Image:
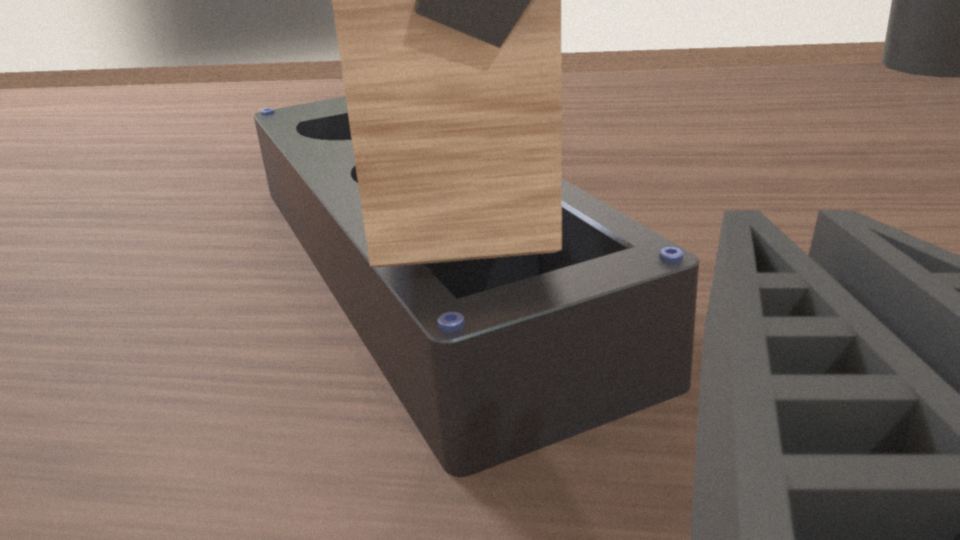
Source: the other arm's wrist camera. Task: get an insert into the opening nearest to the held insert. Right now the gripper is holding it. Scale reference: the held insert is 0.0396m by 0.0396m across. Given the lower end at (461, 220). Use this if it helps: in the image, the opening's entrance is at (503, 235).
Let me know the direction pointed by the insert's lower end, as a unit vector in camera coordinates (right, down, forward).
[0.05, 0.87, 0.50]
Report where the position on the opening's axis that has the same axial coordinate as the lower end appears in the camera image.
(501, 208)
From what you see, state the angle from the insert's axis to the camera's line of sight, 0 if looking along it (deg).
64 deg
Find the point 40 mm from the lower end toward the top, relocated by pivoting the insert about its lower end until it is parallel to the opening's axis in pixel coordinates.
(444, 42)
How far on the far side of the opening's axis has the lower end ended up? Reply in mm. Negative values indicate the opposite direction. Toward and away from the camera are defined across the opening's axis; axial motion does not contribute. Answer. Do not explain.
-5
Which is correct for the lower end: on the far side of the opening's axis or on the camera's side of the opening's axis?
camera's side
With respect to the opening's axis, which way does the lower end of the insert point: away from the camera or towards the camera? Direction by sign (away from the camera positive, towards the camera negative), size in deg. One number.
2
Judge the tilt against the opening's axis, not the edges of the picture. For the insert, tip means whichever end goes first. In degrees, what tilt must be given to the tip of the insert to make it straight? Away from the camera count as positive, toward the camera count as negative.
-2°
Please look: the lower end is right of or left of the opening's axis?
left
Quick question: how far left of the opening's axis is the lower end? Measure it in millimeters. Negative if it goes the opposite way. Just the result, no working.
10
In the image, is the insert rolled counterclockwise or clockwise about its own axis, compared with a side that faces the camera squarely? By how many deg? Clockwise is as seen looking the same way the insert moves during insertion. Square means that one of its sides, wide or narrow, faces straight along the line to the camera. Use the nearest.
counterclockwise, 1 deg
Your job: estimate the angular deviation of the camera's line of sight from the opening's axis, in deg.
65 deg
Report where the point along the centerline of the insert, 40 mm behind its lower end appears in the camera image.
(448, 44)
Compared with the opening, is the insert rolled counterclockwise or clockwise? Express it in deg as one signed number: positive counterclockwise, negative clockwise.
-21
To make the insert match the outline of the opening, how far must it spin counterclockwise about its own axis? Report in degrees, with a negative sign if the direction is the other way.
21
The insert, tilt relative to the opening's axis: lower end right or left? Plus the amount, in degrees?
left, 1 deg
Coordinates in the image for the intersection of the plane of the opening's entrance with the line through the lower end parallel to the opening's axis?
(463, 248)
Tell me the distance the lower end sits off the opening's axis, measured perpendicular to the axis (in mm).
11 mm
